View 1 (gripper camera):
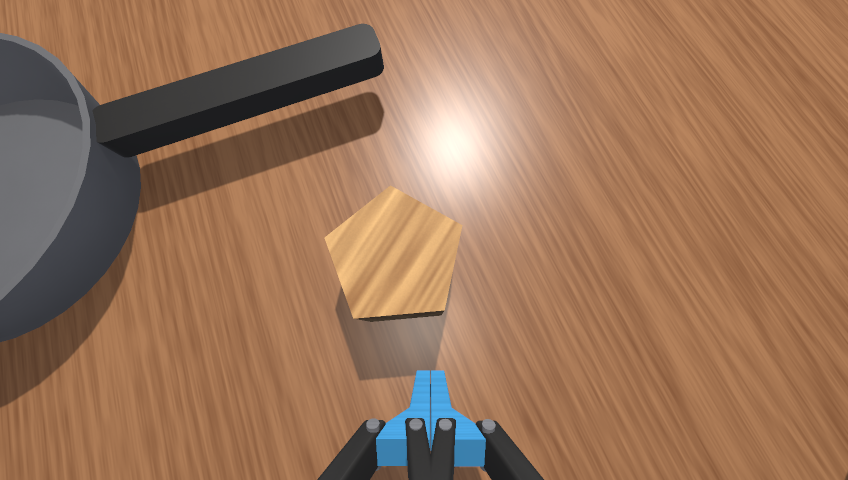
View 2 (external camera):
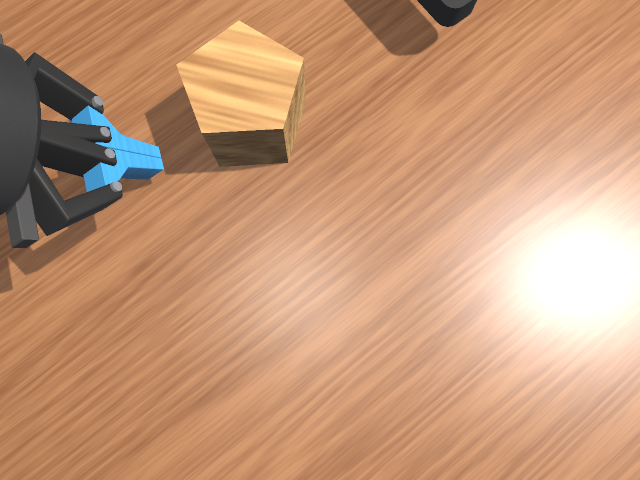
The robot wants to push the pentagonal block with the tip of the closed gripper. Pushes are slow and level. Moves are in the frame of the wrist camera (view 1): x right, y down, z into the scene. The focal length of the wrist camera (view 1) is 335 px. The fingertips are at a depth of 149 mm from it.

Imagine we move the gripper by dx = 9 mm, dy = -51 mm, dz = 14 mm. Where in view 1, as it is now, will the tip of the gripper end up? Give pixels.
(449, 265)

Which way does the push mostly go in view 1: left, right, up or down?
up

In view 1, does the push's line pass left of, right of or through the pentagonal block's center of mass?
Right of it

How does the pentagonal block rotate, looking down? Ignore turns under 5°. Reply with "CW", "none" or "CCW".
CCW
